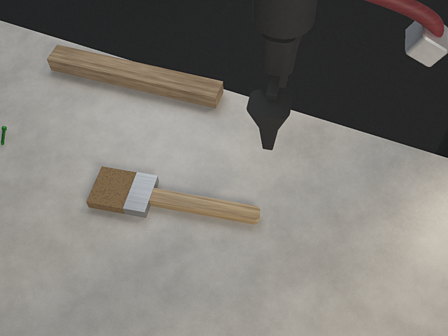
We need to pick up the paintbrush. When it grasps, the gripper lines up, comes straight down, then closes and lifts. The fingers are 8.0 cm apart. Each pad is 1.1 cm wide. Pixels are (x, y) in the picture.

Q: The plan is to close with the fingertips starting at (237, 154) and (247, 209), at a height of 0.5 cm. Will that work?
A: No.
